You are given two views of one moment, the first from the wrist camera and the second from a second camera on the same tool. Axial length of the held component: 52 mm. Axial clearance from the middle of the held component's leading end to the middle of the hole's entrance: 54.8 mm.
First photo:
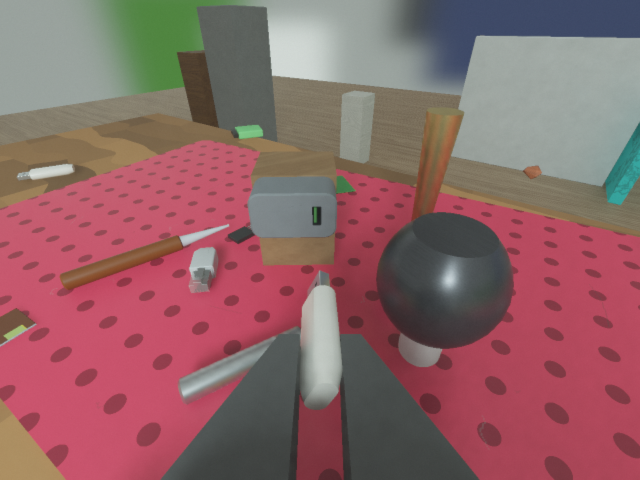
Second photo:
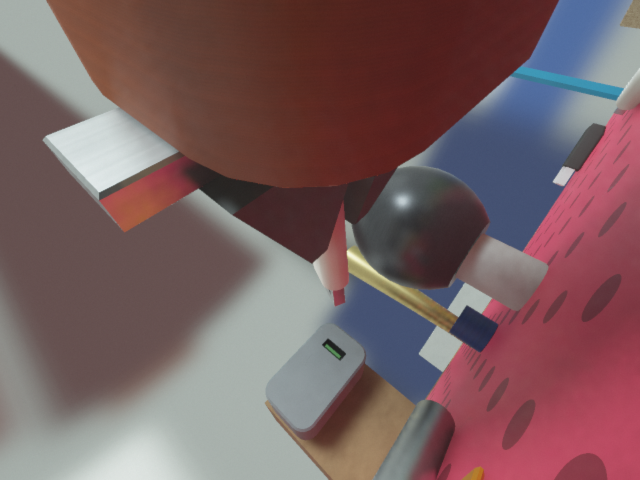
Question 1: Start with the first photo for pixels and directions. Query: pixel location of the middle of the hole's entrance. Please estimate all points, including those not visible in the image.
[316, 216]
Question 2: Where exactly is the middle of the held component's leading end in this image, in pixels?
[318, 282]
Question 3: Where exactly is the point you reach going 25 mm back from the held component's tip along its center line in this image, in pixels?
[319, 325]
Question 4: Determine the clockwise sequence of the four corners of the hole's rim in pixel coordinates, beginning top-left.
[312, 206], [321, 206], [321, 225], [312, 225]
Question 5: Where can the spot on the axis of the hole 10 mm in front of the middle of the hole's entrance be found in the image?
[316, 225]
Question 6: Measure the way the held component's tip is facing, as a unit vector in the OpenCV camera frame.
[-0.02, -0.49, 0.87]
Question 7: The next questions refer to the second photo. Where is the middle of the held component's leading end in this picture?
[333, 292]
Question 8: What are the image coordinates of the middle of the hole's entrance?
[333, 349]
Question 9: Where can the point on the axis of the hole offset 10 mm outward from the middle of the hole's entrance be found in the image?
[333, 341]
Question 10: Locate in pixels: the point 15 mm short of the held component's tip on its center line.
[330, 267]
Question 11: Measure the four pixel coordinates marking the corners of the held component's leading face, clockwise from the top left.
[322, 283], [333, 279], [345, 302], [334, 307]
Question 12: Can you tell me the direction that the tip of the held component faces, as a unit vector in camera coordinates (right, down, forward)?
[0.11, 0.71, 0.69]
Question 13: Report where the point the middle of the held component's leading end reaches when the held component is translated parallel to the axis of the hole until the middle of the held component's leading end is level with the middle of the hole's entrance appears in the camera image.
[333, 349]
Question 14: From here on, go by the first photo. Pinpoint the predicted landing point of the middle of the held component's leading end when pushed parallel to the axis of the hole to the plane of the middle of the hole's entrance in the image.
[316, 215]
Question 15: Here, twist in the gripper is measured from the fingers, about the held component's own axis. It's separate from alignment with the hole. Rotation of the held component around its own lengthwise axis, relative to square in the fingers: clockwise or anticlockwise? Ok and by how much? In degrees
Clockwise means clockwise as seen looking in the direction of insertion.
26 degrees clockwise
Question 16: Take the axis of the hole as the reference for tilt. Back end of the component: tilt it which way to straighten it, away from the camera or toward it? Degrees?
Away from the camera, 6°
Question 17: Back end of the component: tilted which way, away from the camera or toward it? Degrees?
Toward the camera, 6°
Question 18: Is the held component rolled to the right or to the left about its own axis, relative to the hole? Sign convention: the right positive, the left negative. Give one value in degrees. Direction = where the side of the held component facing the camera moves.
27
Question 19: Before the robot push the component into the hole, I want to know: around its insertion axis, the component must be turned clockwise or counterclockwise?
Counterclockwise
